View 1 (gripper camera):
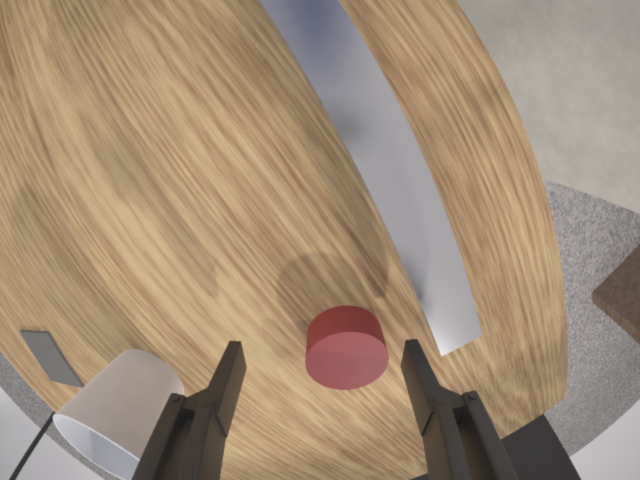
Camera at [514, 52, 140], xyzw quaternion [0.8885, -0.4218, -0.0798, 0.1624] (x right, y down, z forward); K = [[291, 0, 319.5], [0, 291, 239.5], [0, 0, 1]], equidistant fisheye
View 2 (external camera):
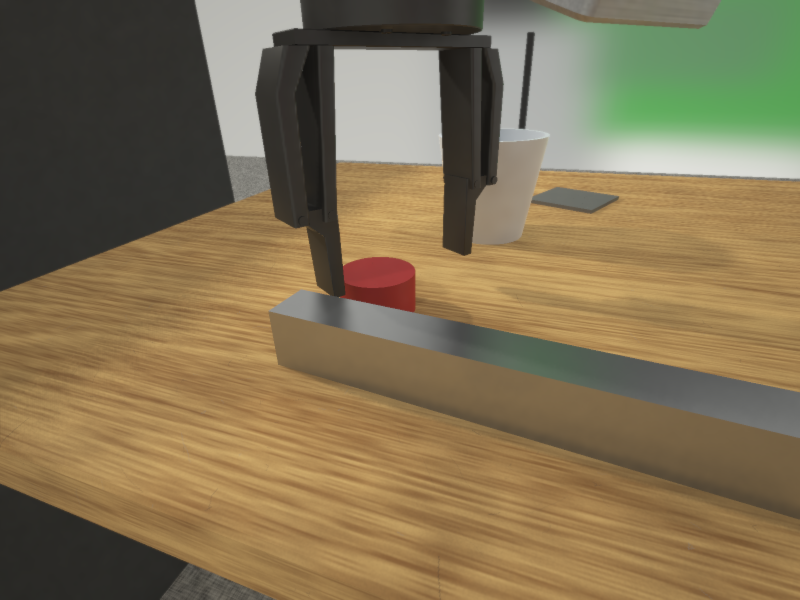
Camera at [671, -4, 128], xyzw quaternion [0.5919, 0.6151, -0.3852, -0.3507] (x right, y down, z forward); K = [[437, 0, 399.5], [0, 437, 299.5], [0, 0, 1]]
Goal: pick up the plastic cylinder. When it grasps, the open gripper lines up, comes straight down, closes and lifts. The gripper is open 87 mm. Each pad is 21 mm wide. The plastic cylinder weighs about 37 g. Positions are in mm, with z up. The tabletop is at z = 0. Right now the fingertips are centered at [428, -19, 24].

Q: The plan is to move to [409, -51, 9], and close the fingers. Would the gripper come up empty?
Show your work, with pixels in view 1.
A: Open fingertips: [275, 378] and [406, 374]
Their height above the table: 9 mm
Way in: clear.
The fingers overlap it by 16 mm from their tips.
They only catch its edge, so the first finger pushes it aside.
Answer: Yes

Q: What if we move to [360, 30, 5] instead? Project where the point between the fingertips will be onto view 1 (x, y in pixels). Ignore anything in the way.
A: [201, 353]

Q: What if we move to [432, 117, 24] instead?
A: [112, 197]
